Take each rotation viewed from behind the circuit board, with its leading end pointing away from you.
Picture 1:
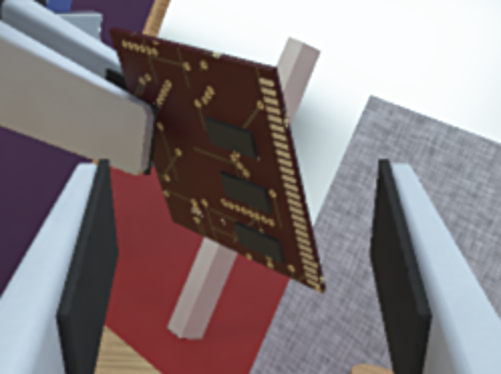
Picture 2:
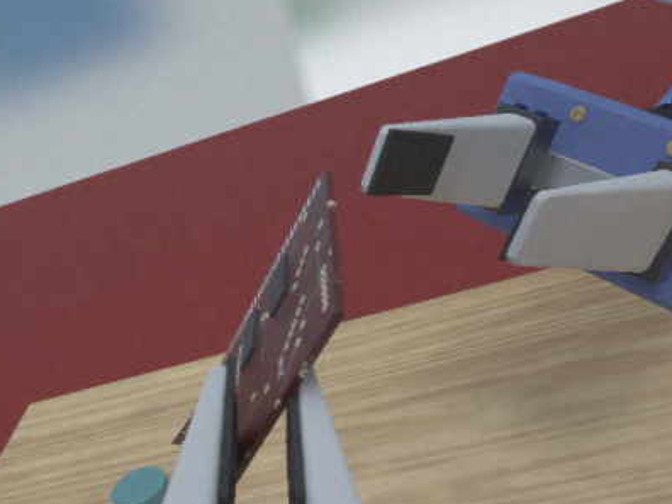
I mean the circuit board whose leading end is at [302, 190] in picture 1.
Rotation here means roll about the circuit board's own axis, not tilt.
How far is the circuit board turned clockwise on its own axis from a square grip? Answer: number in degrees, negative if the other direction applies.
25
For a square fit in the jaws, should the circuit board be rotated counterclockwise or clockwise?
counterclockwise
